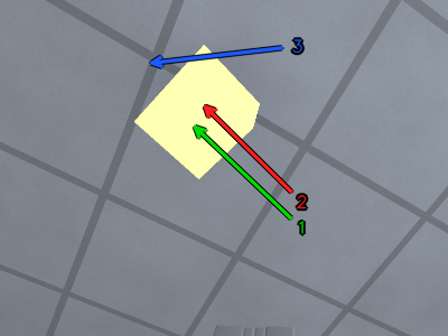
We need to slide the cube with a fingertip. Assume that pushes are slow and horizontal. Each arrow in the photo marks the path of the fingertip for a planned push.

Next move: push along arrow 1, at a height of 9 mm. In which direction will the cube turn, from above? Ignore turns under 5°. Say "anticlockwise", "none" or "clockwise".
clockwise
